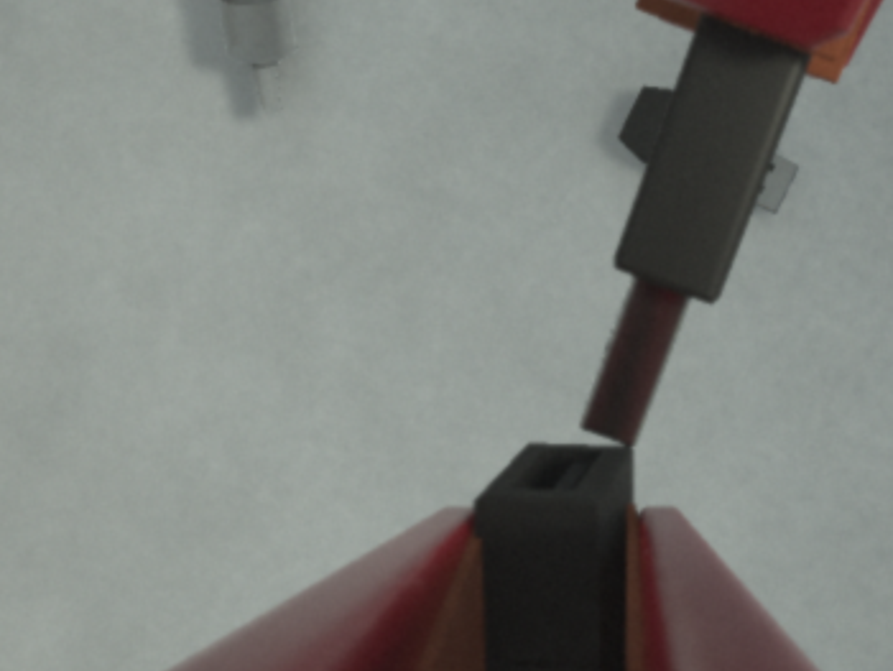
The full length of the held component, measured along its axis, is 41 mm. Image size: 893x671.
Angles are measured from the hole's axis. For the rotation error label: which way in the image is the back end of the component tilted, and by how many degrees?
Right, 21°
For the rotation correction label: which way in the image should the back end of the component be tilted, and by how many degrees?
Left, 21°
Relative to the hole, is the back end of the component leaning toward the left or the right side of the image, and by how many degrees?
Toward the right side, 21 degrees
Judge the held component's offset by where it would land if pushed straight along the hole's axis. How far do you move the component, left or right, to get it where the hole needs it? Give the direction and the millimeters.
4.1 mm left
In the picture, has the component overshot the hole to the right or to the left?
It has overshot to the right.
